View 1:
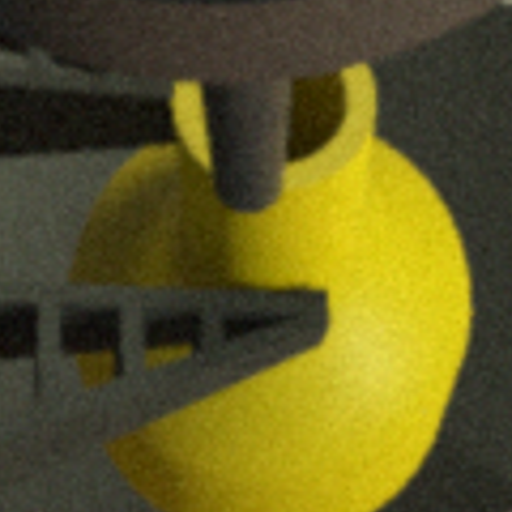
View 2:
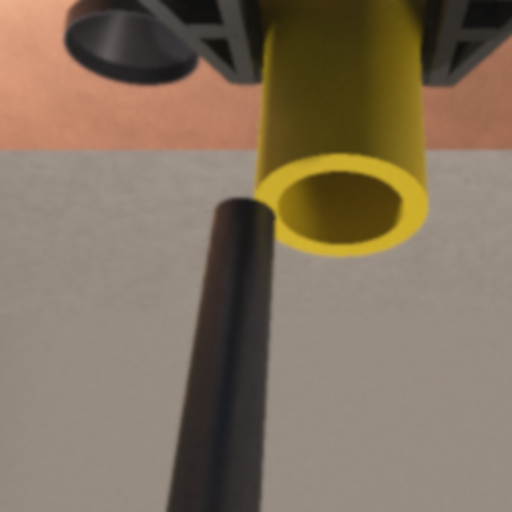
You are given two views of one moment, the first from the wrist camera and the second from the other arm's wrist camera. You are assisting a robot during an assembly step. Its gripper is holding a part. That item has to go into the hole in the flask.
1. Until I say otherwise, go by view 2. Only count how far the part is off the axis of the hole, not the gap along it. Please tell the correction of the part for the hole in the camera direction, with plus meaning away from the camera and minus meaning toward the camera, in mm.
+3.3 mm
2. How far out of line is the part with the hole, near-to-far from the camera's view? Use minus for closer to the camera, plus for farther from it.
-3.3 mm
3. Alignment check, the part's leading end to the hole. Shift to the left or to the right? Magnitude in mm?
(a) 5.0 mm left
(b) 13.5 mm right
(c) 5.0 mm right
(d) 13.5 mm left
b
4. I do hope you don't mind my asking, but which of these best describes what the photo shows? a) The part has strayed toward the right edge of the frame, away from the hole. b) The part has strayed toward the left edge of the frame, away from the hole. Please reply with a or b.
b
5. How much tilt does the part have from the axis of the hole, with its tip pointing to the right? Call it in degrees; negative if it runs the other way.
+1.0
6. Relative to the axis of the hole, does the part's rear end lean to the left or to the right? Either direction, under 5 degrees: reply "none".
none
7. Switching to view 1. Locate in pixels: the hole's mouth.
(274, 99)
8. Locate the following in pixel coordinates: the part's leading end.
(248, 181)
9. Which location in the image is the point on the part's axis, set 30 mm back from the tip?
(243, 57)
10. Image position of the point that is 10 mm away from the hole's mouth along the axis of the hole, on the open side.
(276, 58)
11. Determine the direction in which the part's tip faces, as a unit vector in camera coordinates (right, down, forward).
[0.03, 0.38, 0.93]
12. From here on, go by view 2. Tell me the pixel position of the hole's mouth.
(340, 210)
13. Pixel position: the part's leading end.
(245, 216)
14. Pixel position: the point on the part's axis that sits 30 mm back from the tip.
(223, 422)
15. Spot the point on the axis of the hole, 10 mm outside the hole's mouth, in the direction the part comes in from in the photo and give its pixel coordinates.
(340, 269)
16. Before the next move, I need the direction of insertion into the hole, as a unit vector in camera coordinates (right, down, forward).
[0.00, -0.87, 0.49]
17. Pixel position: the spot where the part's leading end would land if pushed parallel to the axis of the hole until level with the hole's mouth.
(247, 191)
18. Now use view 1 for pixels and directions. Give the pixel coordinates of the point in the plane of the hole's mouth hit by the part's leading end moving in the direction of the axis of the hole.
(248, 196)
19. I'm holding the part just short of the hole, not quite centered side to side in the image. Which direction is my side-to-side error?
Leftward.
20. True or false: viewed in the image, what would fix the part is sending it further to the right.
True
